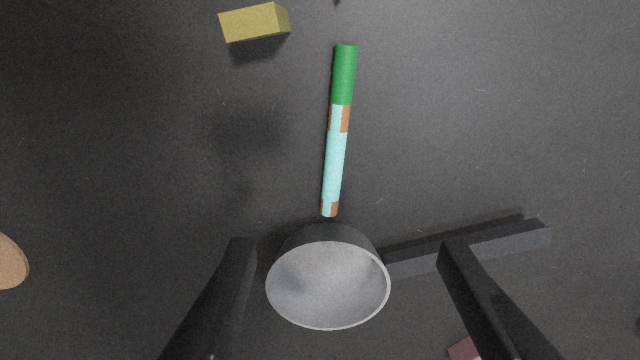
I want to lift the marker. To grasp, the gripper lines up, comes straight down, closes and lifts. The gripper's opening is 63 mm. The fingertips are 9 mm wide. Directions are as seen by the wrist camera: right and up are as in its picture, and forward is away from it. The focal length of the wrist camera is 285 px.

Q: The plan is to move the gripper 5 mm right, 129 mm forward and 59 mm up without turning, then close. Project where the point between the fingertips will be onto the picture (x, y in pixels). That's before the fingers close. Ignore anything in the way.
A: [338, 137]

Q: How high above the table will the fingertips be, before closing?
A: 9 mm

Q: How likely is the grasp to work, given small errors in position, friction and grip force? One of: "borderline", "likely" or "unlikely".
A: borderline

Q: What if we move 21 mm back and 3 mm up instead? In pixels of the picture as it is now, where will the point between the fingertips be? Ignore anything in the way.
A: [354, 260]

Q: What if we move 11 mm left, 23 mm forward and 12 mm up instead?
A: [315, 209]

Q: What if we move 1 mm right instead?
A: [350, 251]

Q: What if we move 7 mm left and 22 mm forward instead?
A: [325, 238]
